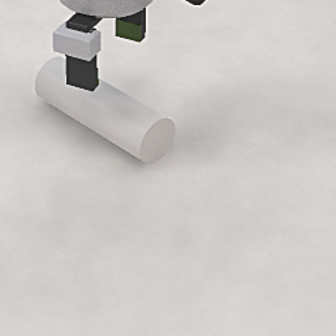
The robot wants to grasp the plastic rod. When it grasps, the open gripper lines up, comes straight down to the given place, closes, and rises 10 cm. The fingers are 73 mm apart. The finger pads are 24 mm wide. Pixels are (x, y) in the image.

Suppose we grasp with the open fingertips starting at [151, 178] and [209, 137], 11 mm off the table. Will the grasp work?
No.
